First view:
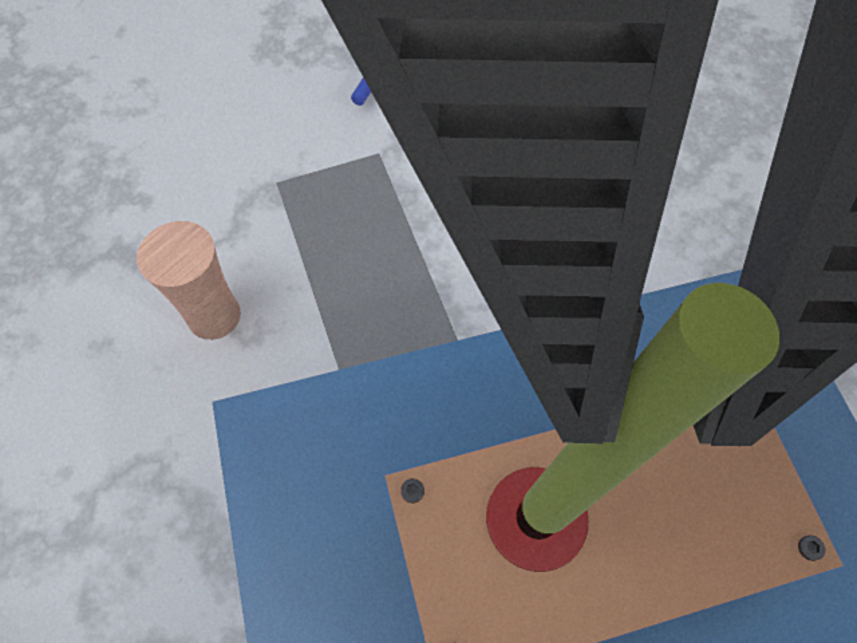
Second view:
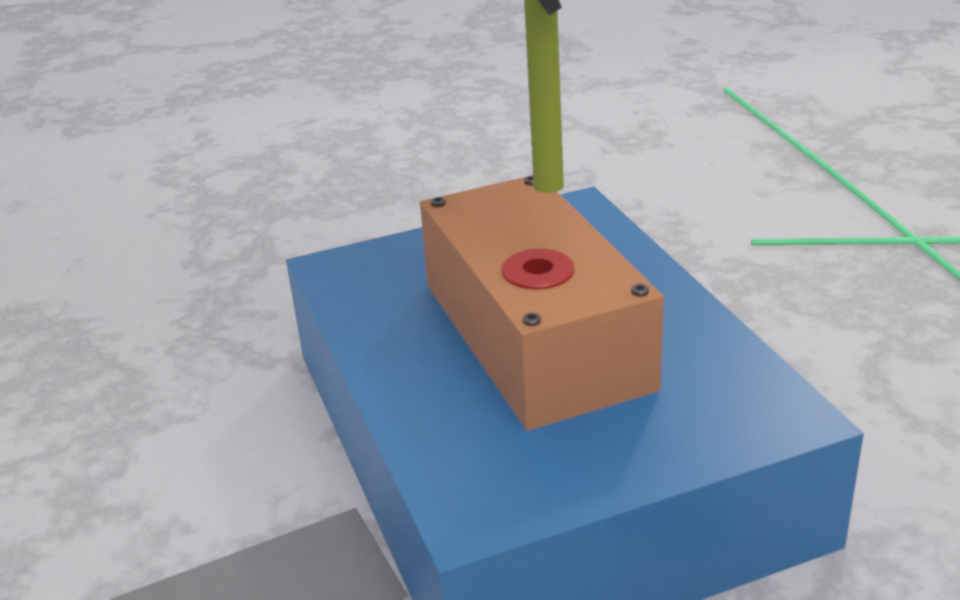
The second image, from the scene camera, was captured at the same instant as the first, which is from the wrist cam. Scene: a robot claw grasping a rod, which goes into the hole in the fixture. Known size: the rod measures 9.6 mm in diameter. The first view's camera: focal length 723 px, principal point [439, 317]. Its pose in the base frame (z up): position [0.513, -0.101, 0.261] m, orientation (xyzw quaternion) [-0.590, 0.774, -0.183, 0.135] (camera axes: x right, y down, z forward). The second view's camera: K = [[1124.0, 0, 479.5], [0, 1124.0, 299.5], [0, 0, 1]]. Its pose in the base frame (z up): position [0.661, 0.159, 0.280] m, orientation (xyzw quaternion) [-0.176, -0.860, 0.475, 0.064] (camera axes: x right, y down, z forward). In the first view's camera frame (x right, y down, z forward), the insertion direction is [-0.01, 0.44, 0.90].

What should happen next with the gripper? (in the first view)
Swing the rod's top 4 degrees to the left, pivoting on its tip. Shift the rod 0.0023 m to the right and 0.0040 m toward the top of the picture. Then slide it straight in.
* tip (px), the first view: [547, 508]
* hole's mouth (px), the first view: [537, 517]
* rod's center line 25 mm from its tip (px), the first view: [579, 476]
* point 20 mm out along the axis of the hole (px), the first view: [550, 498]
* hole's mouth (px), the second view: [537, 266]
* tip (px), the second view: [548, 186]
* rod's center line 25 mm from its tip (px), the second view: [545, 110]
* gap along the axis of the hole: 0.0299 m
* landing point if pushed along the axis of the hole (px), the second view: [551, 268]
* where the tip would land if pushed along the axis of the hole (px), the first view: [528, 534]
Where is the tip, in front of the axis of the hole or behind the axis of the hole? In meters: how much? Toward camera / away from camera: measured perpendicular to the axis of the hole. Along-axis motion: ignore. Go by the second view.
0.0017 m in front
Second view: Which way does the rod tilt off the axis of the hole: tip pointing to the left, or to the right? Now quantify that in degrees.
1 degree right
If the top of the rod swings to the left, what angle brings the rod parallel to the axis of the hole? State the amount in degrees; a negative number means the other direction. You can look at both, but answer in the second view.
-1
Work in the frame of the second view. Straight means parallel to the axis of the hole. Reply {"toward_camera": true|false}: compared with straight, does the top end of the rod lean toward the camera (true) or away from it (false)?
{"toward_camera": false}
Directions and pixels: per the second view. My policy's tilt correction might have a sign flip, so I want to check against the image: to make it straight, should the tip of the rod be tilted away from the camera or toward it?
The tip should be tilted away from the camera.
